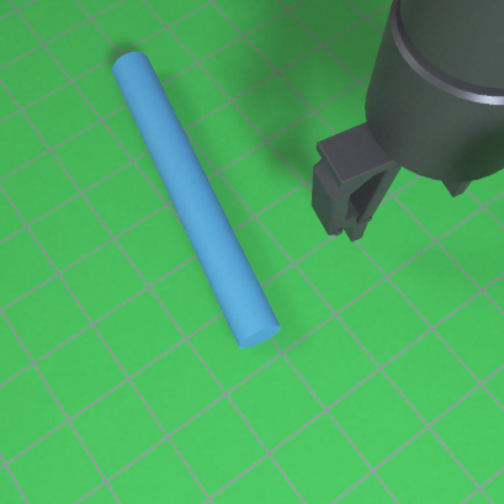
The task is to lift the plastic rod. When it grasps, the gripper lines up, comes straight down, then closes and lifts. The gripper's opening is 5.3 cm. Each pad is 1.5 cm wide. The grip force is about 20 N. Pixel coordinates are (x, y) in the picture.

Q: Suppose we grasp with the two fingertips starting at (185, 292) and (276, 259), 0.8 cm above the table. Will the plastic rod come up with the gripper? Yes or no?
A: Yes
